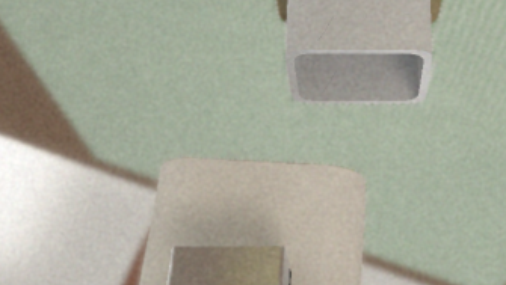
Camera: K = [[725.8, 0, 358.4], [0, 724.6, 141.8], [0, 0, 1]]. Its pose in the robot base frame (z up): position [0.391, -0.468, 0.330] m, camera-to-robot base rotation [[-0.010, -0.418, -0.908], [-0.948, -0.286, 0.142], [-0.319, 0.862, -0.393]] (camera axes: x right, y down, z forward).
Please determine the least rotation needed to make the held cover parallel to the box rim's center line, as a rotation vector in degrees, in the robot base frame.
[3, 0, 0]
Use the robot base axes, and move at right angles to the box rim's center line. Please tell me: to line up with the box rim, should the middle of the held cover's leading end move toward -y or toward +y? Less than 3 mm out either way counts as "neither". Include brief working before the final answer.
Move to the right ≈ 12.9 mm, along [-0.08, -0.94, -0.32]
Move away from the viewer ≈ 1.4 mm, along [-1.00, 0.07, 0.02]
y: 12.9 × -0.94 + 1.4 × 0.07 = -12.0 mm
Answer: -y
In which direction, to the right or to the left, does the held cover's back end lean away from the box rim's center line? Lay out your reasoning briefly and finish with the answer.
Leading end at (268, 190)
10 mm back along its center line: (260, 258)
If it were straight, that would be at (265, 258)
The difference has a component of 4.1 px to the left
At about 7.37 px/mm, that's 4.1 / 7.37 = 0.6 mm
Its back end leans asin(0.6 / 10) = 3° that way, so its leading end points to the right
Answer: left
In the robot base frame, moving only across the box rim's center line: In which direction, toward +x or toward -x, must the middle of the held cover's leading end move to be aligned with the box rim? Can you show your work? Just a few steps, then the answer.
Move to the right ≈ 12.9 mm, along [-0.08, -0.94, -0.32]
Move away from the viewer ≈ 1.4 mm, along [-1.00, 0.07, 0.02]
x: 12.9 × -0.08 + 1.4 × -1.0 = -2.4 mm
Answer: -x
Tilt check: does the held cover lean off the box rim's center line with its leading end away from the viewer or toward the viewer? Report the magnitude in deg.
toward, 1°
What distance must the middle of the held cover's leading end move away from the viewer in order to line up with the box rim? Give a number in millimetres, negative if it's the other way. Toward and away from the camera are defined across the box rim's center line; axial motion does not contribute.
1.4
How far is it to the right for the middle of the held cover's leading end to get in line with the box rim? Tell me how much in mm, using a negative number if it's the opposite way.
12.9
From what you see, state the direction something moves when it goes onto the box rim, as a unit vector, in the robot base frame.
[0.00, 0.32, -0.95]
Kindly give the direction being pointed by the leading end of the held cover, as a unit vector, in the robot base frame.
[0.01, 0.27, -0.96]
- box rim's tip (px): (358, 78)
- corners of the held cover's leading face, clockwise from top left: (151, 154), (366, 165), (365, 219), (189, 210)
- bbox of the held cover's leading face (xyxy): [151, 154, 366, 219]
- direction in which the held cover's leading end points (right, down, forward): [0.06, -0.91, 0.41]
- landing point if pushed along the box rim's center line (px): (275, 71)
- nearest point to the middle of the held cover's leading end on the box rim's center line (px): (358, 195)
